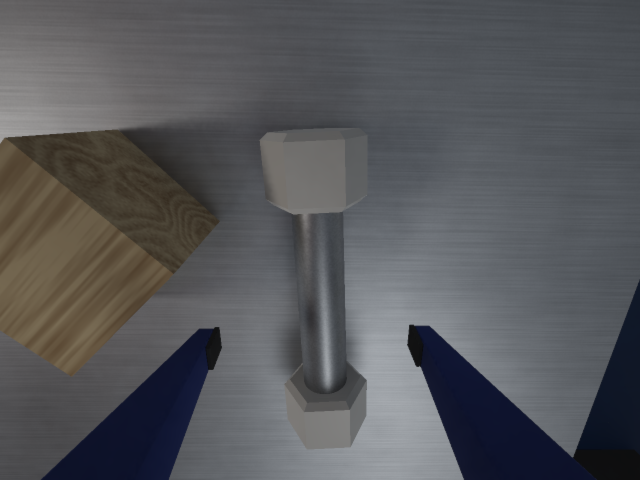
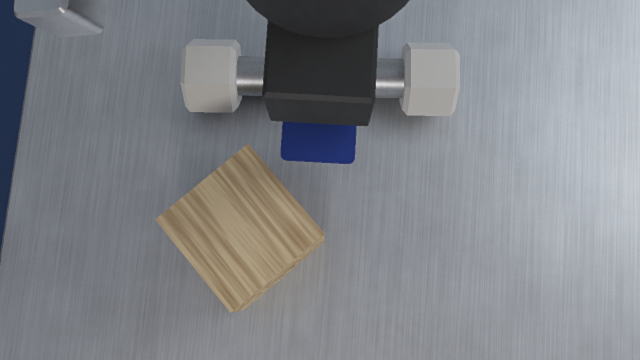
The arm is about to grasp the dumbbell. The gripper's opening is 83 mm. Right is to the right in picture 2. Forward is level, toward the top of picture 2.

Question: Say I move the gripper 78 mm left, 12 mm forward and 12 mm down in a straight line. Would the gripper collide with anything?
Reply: Yes.
